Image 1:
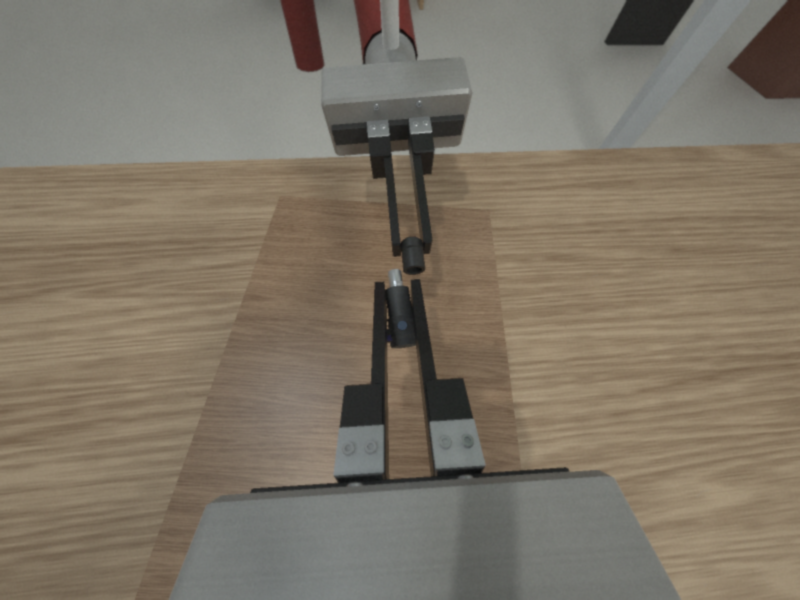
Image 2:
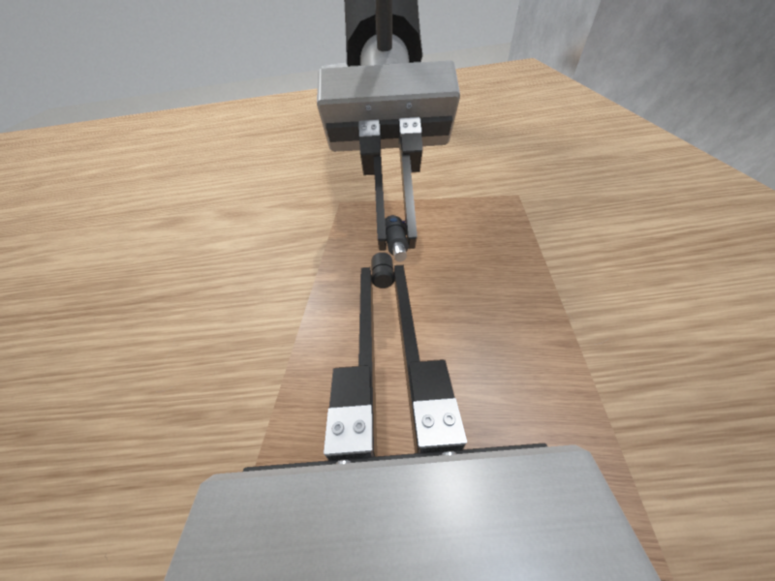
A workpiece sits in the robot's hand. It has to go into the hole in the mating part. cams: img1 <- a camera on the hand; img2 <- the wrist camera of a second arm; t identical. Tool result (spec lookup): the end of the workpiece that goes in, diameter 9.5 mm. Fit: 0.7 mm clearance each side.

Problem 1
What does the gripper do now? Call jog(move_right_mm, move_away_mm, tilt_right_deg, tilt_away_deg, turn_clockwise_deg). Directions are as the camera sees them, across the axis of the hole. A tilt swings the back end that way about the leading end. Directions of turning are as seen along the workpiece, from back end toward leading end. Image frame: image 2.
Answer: jog(-14.2, 1.3, 3, -2, 0)
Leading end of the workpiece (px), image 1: (394, 271)
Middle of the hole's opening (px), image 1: (414, 270)
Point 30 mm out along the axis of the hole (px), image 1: (419, 311)
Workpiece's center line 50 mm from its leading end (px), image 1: (404, 342)
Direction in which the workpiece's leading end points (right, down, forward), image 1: [-0.14, -0.95, 0.28]
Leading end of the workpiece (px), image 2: (400, 256)
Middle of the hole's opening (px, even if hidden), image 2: (381, 260)
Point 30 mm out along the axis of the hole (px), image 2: (380, 239)
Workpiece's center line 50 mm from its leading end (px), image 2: (392, 225)
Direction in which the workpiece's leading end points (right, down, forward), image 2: [0.10, 0.65, -0.76]
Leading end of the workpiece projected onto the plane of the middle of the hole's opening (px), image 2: (400, 257)
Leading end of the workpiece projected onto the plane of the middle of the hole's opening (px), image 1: (394, 271)
